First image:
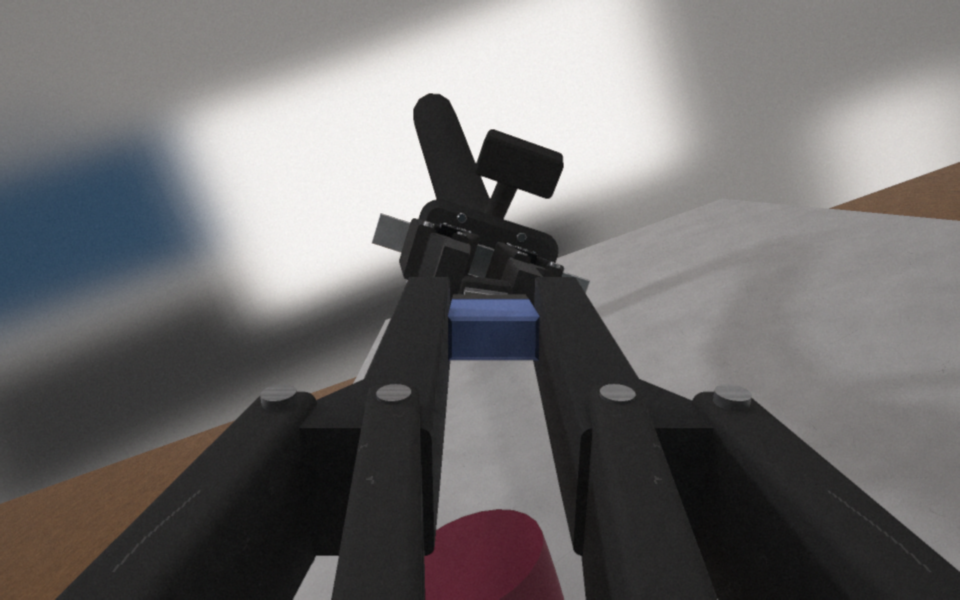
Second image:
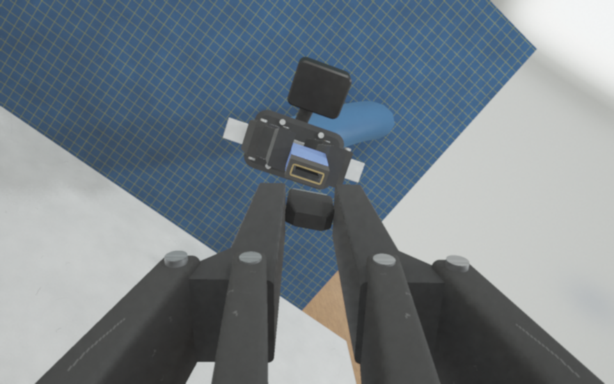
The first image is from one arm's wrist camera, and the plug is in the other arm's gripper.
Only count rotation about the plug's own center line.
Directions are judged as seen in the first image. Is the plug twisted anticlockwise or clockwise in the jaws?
Anticlockwise
